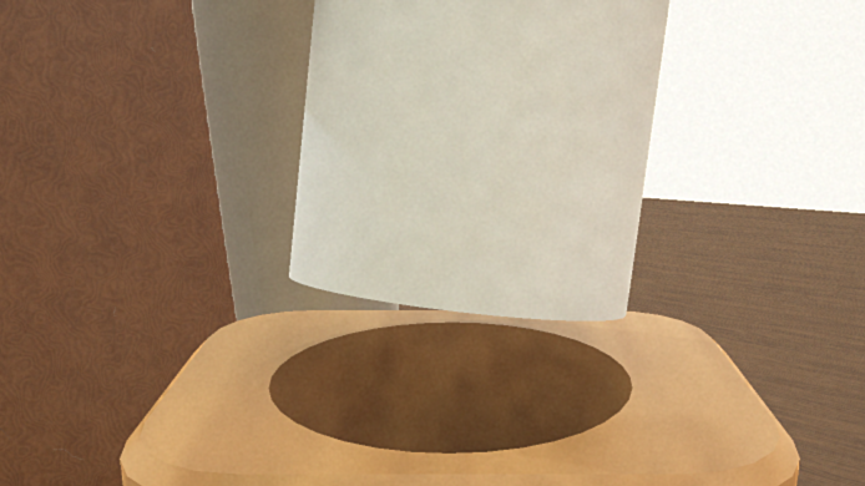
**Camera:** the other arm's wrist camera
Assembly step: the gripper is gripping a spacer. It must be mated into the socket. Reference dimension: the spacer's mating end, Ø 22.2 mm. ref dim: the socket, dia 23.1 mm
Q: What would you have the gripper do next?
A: Swing the spacer's back end 7 degrees left and 11 degrees closer to the camera, pivoting on its leading end. Shift the spacer 0.0036 m closer to the camera. Then guide it straight in.
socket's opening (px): [450, 376]
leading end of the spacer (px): [457, 293]
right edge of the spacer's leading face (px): [622, 312]
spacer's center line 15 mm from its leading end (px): [484, 63]
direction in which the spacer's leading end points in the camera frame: [-0.12, 0.98, 0.13]
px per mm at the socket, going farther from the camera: 5.5
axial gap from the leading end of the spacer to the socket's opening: 0.0046 m
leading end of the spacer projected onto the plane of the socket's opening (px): [458, 357]
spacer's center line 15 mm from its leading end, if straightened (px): [457, 59]
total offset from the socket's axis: 0.0036 m
